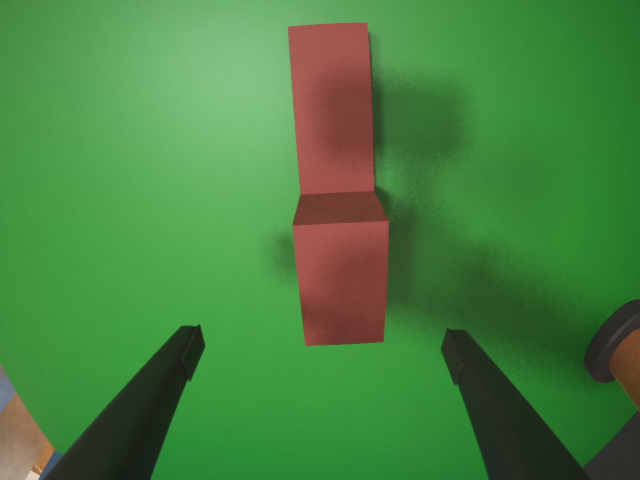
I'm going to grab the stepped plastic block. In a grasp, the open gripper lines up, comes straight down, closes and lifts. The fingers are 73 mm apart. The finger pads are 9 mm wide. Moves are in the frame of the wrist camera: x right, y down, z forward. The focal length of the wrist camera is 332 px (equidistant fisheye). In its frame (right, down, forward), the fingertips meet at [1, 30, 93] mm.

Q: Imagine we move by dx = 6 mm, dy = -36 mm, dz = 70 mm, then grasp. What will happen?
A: It's held firmly, and lifts cleanly.
